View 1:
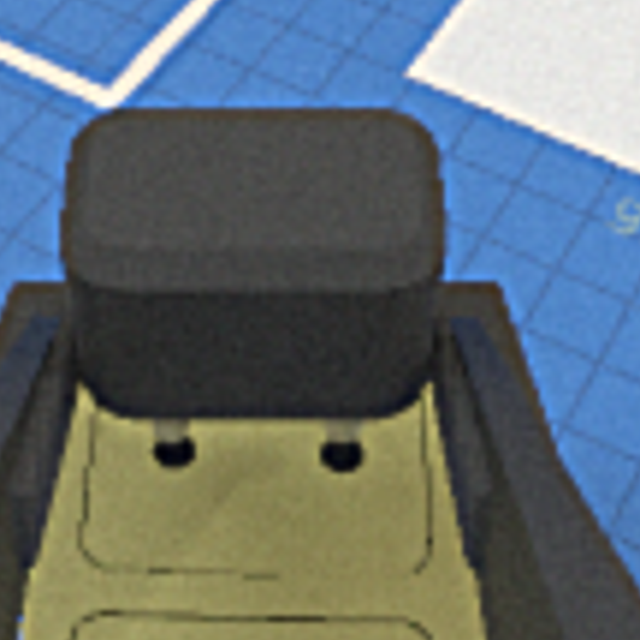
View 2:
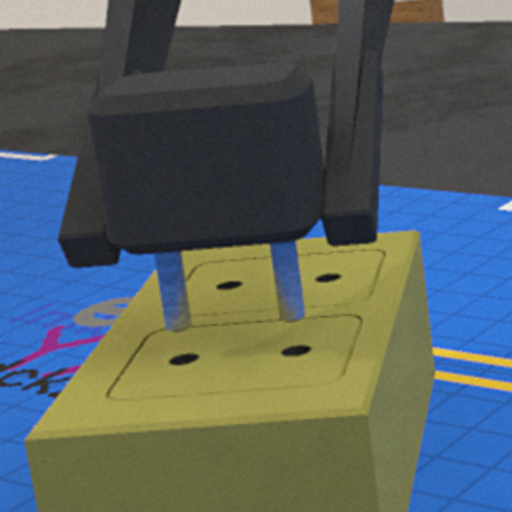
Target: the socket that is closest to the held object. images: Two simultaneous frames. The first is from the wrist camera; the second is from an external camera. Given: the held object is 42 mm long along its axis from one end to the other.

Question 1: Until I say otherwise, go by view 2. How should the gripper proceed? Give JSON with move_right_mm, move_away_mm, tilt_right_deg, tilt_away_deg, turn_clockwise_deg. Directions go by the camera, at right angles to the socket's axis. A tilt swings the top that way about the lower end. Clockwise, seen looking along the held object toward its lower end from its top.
{"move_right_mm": -0.1, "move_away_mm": -0.2, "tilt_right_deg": 0, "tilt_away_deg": 0, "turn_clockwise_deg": 1}
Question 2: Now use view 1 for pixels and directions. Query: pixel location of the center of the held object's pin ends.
(256, 428)
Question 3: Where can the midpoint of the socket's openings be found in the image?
(258, 453)
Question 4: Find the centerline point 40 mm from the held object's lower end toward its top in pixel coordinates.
(253, 189)
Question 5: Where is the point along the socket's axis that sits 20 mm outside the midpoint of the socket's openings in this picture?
(256, 352)
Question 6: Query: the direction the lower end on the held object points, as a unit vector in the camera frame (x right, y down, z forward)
[0.00, 0.67, 0.74]
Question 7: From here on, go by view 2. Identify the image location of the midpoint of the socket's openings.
(240, 355)
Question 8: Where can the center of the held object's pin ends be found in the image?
(236, 323)
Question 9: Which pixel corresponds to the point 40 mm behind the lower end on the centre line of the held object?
(202, 91)
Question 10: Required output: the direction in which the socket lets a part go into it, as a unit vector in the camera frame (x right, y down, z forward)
[0.08, 0.96, 0.27]
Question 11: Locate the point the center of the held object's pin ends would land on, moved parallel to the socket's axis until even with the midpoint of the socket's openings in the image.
(240, 354)
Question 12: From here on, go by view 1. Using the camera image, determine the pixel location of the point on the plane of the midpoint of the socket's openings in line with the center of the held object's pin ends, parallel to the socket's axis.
(257, 454)
